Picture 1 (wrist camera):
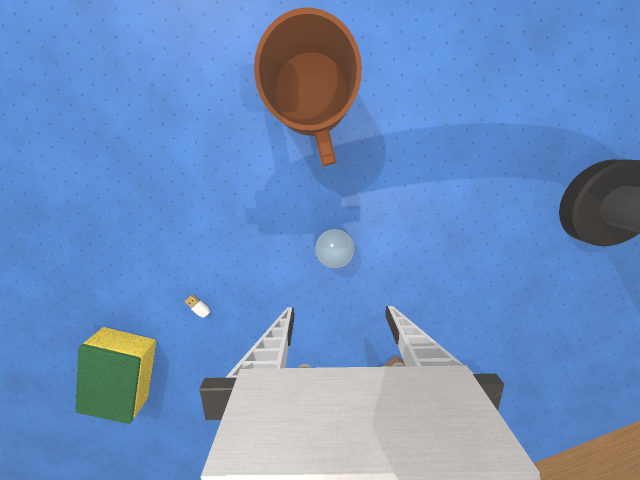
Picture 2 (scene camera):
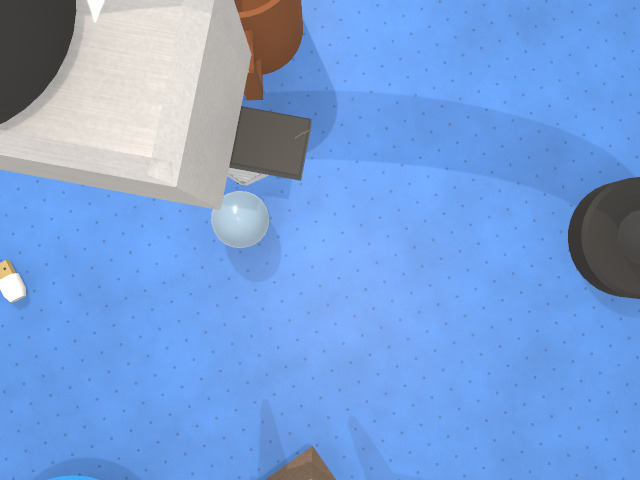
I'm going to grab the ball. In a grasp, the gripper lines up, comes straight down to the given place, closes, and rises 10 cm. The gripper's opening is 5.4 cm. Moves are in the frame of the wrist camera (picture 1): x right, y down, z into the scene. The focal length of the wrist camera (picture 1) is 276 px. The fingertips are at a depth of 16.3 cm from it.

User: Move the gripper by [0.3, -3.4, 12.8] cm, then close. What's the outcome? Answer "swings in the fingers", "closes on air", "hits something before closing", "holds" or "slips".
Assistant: holds

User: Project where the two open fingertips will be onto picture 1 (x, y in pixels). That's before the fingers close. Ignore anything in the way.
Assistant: [308, 248] and [359, 247]
